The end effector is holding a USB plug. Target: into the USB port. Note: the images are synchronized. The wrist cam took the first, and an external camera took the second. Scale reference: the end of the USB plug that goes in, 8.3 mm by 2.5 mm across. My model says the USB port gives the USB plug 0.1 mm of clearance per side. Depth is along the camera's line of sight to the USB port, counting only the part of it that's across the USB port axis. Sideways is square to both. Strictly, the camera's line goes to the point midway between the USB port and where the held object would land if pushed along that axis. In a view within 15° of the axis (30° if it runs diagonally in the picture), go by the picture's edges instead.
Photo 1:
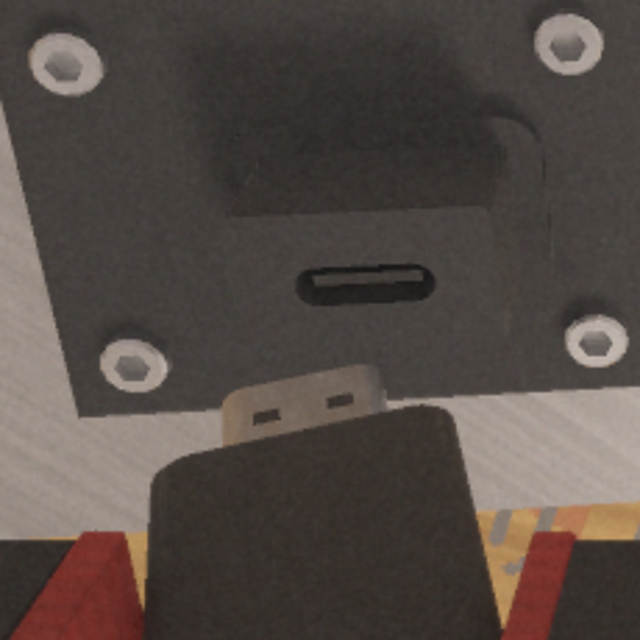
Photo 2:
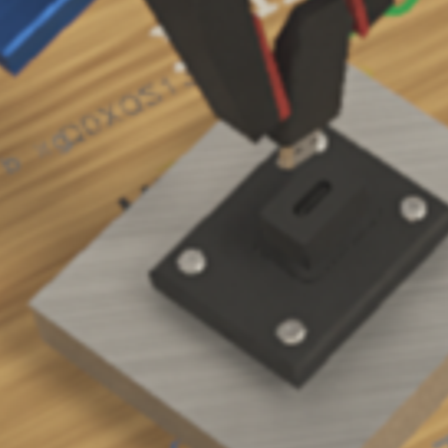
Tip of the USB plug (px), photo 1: (303, 392)
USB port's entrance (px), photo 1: (365, 284)
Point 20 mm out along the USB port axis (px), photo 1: (272, 504)
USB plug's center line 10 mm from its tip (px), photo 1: (313, 507)
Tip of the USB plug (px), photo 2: (298, 156)
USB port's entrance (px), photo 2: (312, 198)
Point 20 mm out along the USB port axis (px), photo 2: (298, 129)
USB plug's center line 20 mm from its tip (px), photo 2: (309, 64)
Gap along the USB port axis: 12.0 mm
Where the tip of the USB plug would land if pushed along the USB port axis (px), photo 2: (306, 197)
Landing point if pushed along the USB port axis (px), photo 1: (355, 273)
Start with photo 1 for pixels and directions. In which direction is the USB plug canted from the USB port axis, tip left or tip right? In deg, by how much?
16 deg left
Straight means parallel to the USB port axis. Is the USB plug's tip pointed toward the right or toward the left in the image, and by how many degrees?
Toward the left, 16°
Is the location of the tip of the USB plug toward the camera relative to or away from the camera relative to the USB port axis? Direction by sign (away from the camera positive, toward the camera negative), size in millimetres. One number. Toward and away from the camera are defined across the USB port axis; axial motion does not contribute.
-0.6
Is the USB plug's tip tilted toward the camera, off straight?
No.
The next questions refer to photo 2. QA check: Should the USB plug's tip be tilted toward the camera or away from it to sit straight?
The tip should be tilted 11° away from the camera.
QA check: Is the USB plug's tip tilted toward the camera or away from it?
The tip is tilted 11° toward the camera.
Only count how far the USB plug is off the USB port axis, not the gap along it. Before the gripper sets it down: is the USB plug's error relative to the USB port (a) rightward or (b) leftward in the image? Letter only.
b
